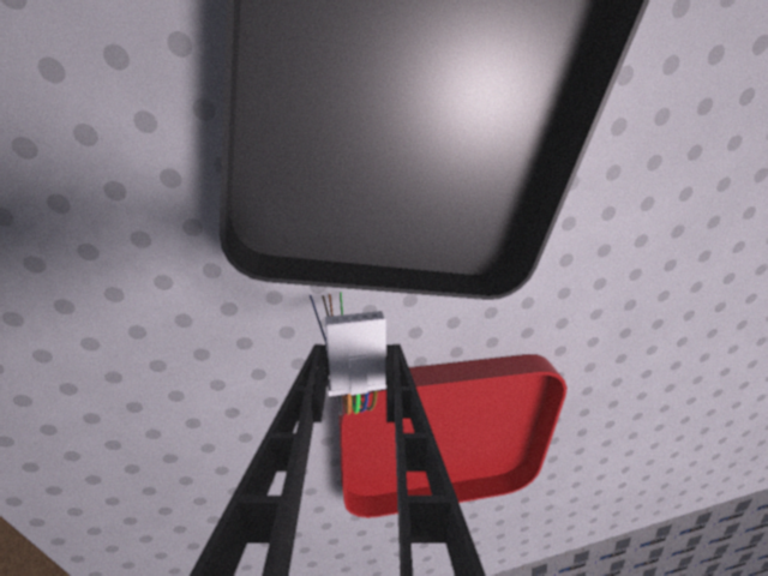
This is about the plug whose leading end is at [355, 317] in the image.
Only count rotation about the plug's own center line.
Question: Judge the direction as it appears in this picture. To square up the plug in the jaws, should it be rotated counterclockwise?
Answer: no
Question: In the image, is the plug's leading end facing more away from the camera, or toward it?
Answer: toward
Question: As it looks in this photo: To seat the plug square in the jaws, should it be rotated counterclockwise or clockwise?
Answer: clockwise
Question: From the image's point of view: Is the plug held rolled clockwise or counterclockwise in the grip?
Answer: counterclockwise
